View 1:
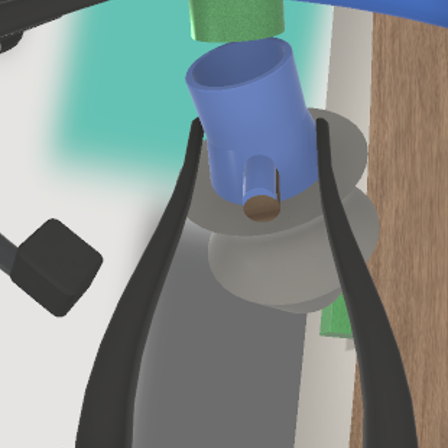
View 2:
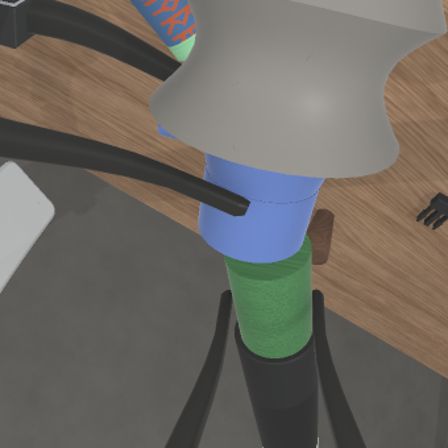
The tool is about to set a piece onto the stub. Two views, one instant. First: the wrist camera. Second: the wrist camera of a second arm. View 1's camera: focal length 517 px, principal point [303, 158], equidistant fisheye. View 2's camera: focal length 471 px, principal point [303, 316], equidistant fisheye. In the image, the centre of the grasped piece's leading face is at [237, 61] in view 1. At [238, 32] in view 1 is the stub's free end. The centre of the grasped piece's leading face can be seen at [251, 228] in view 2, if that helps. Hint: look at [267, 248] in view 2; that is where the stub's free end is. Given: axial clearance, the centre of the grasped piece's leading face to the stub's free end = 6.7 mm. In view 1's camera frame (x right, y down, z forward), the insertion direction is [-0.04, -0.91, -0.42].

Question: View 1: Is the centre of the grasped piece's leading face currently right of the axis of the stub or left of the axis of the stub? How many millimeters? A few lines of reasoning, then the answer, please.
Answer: Leading end at [237, 61], stub at [238, 32]
Gap along the axis ≈ 6.7 mm
Pushed straight on, it lands at [235, 35]
Its miss has a component of 2.6 px left
Scale that way ≈ 3.89 px/mm
Offset = 2.6 / 3.89 = 0.7 mm
Answer: 0.7 mm left
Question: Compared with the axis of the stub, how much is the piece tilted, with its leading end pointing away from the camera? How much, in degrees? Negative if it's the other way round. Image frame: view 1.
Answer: -12
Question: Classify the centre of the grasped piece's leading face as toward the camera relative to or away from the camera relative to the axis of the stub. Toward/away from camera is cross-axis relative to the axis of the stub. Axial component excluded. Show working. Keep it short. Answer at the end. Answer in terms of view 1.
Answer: View 1: leading end at [237, 61], stub at [238, 32]
View 2: leading end at [251, 228], stub at [267, 248]
Let g be the gap along the axis, d the offset away from view 1's camera, and s the offset to the right in view 1
s ≈ -0.7 mm
In view 1 it looks 7.3 mm out along the axis: 0.98 g - 0.18 d = 7.3
In view 2 it looks -3.7 mm across the axis (right is positive): 0.88 d + 0.48 s = -3.7
Solving: g = 6.7 mm, d = -3.8 mm
Answer: Toward
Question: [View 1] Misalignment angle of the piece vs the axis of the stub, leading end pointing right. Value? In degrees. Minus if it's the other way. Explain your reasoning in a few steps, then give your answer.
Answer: Leading end at [237, 61]
50 mm back along its center line: [281, 202]
If it were straight, that would be at [252, 228]
The difference has a component of 32.5 px right
At about 3.3 px/mm, that's 32.5 / 3.3 = 9.8 mm
Its back end leans asin(9.8 / 50) = 11° that way, so its leading end points left
Answer: -11
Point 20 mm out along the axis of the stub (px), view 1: [243, 105]
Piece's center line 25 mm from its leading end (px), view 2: [269, 145]
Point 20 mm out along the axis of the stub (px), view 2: [261, 190]
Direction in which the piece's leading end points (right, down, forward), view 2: [-0.24, 0.67, 0.70]
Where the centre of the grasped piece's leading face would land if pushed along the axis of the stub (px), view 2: [253, 246]
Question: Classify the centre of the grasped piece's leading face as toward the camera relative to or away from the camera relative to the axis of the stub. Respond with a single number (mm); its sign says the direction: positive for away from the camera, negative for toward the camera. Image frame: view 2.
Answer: 1.3
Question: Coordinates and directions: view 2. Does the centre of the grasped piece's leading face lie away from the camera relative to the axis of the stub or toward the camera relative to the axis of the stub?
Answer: Away
